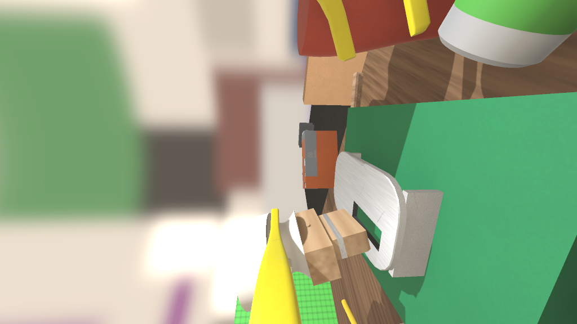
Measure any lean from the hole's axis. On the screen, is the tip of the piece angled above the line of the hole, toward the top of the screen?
Yes

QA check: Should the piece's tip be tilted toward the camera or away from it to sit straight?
The tip should be tilted 8° away from the camera.

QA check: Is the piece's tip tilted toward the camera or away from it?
The tip is tilted 8° toward the camera.

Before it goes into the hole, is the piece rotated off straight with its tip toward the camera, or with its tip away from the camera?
It's rotated with its tip toward the camera.

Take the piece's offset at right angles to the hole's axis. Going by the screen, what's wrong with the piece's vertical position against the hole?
It's low
